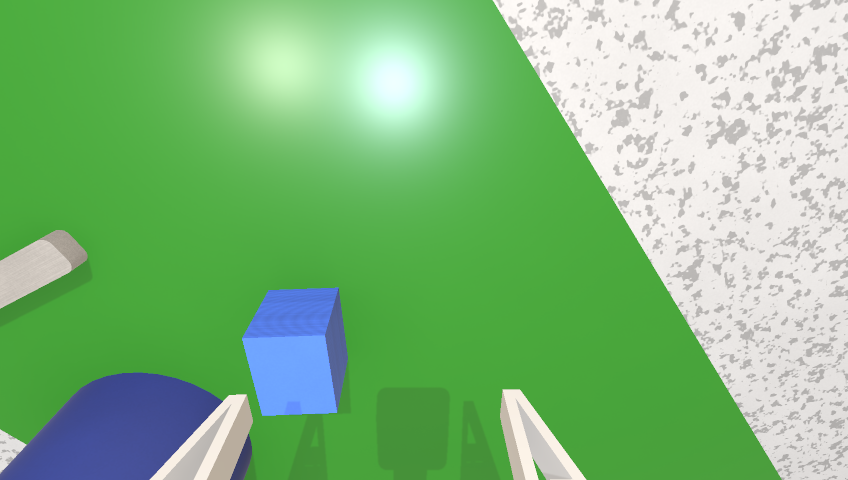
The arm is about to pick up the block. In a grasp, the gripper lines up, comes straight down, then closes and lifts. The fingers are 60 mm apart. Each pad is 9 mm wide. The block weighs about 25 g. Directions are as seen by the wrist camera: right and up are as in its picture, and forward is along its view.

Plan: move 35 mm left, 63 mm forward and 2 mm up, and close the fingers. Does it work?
Yes.
